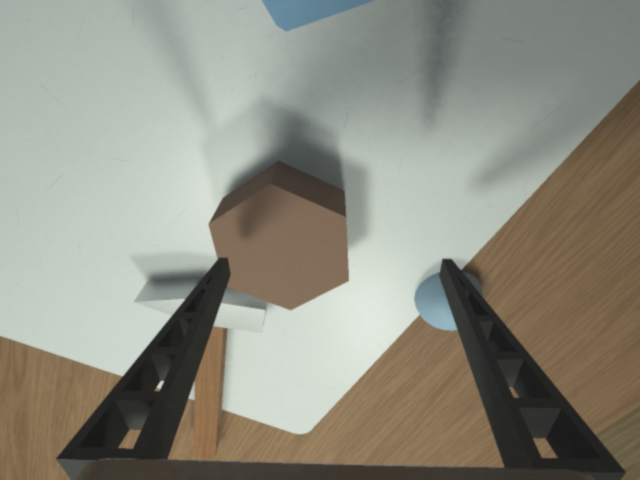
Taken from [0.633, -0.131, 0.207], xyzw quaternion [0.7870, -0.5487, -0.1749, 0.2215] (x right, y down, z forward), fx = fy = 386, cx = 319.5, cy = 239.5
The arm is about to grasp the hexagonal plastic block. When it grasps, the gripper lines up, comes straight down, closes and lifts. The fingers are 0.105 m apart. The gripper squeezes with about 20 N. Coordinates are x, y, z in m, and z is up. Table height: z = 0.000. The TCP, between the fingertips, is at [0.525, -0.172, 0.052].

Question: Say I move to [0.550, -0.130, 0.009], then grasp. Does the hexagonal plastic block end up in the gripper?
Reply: No

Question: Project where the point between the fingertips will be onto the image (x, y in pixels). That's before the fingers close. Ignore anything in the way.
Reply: [278, 162]

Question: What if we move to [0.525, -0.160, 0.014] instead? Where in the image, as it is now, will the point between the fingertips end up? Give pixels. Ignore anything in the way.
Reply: [315, 221]

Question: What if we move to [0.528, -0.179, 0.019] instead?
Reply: [348, 231]

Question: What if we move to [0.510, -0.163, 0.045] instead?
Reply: [308, 275]

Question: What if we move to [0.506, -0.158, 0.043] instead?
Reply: [297, 276]
